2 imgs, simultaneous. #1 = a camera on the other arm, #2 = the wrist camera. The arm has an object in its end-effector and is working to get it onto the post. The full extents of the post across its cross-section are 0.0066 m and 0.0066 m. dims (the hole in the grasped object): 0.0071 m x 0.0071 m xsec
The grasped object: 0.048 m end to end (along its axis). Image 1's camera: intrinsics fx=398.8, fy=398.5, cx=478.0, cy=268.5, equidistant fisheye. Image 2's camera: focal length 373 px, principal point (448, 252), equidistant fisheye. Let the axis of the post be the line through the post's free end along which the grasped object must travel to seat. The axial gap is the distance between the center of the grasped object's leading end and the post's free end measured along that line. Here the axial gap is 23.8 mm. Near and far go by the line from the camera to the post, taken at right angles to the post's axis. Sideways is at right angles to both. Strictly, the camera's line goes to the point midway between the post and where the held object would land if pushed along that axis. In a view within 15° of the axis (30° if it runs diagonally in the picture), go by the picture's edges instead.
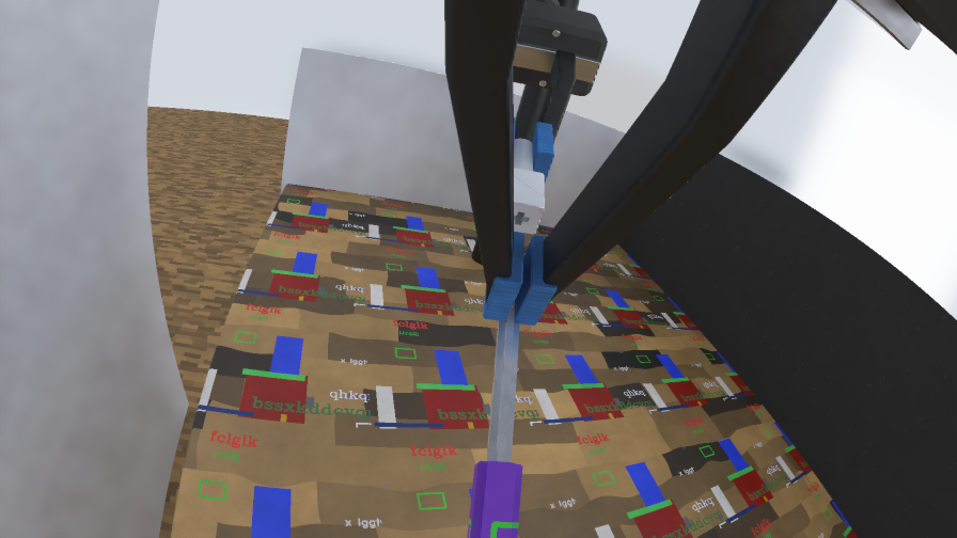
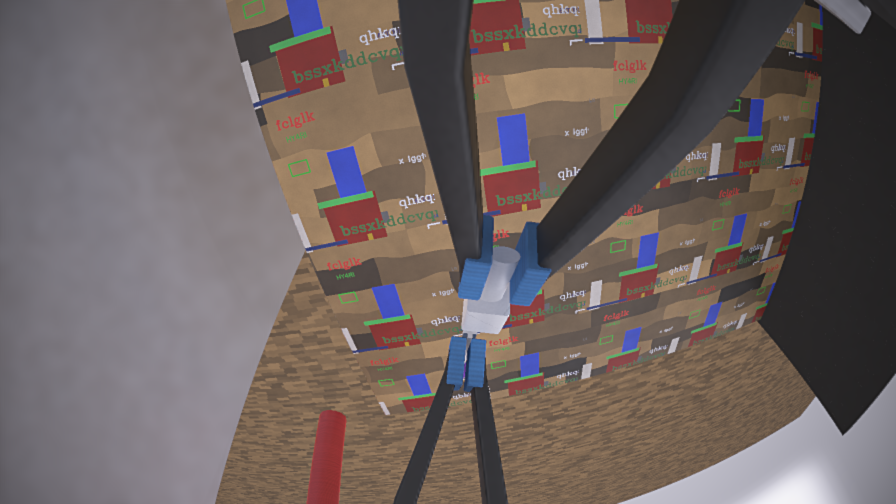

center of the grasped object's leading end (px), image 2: (481, 314)
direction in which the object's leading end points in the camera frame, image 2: [-0.08, 0.54, 0.84]
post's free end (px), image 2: (470, 331)
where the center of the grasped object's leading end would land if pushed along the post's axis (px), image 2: (473, 334)
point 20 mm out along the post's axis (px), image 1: (514, 227)
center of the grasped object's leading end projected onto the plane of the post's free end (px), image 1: (517, 269)
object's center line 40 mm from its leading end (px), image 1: (522, 153)
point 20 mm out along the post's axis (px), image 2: (476, 315)
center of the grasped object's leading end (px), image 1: (519, 218)
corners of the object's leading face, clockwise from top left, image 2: (464, 295), (500, 300), (499, 334), (460, 330)
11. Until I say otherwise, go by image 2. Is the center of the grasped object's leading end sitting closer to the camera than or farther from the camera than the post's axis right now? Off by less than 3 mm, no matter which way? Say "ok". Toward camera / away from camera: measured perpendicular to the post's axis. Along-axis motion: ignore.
ok
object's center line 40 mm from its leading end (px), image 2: (500, 267)
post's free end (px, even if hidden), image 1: (511, 270)
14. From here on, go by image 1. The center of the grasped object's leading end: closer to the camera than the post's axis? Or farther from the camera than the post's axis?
closer
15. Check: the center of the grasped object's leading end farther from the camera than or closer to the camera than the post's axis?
closer
